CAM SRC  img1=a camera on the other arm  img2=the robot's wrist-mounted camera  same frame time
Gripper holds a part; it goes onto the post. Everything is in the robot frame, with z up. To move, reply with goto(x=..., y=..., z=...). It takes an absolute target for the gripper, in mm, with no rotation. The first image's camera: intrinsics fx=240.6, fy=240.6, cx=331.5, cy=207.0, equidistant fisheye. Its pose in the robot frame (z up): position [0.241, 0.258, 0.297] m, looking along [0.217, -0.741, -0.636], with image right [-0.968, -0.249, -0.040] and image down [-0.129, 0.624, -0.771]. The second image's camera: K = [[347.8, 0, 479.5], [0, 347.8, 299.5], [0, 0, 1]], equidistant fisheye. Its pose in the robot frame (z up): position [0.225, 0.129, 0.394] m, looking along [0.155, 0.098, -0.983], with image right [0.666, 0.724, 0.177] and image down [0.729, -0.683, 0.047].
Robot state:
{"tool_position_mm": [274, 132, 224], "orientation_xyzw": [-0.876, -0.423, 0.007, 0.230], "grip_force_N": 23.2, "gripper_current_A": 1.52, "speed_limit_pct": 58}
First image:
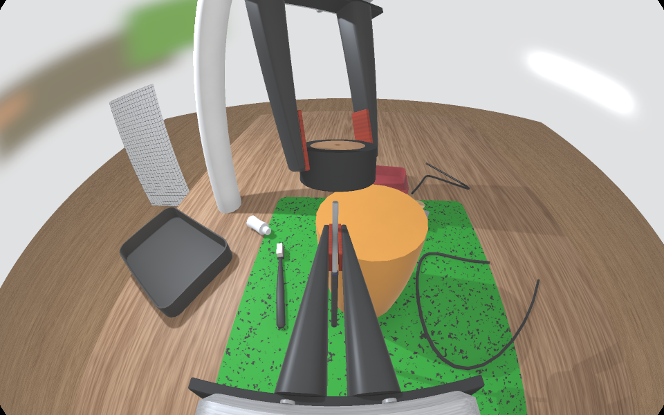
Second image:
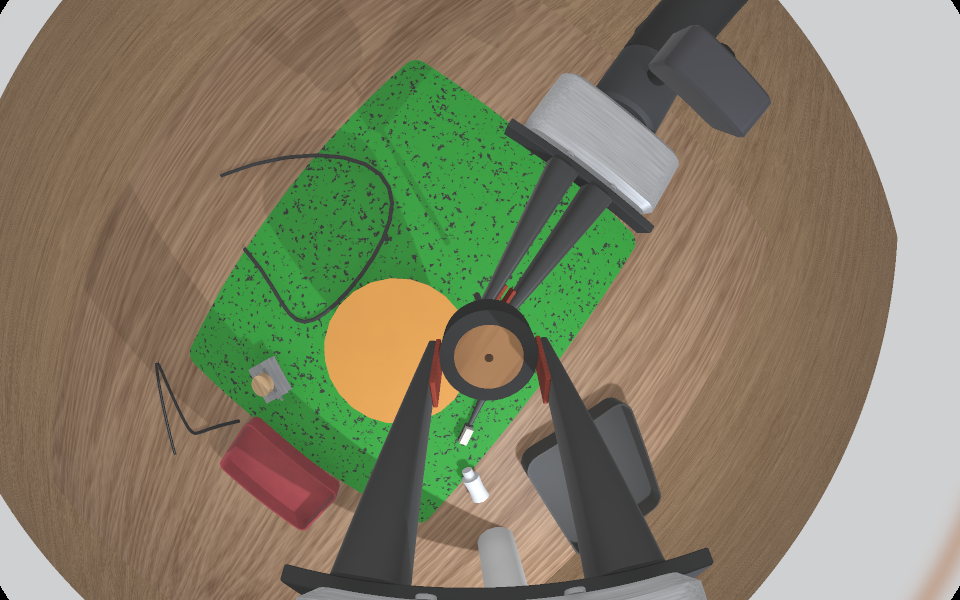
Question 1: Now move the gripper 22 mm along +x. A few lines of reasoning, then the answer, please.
Now at [274, 132, 224]
Move by [22, 0, 0]
x: 274 + 22 = 296
y: 132 + 0 = 132
z: 224 + 0 = 224
Answer: goto(x=296, y=132, z=224)
